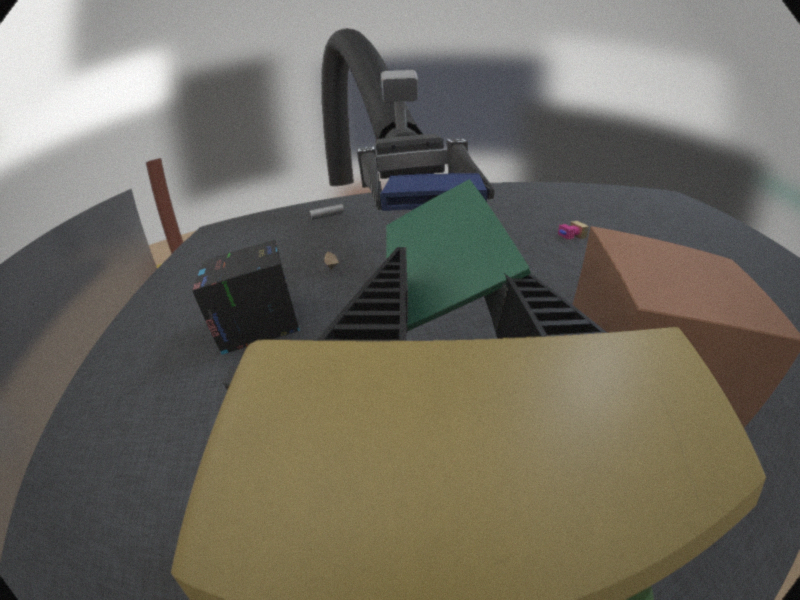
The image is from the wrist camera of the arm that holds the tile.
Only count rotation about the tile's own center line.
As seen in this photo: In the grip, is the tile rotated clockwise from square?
No
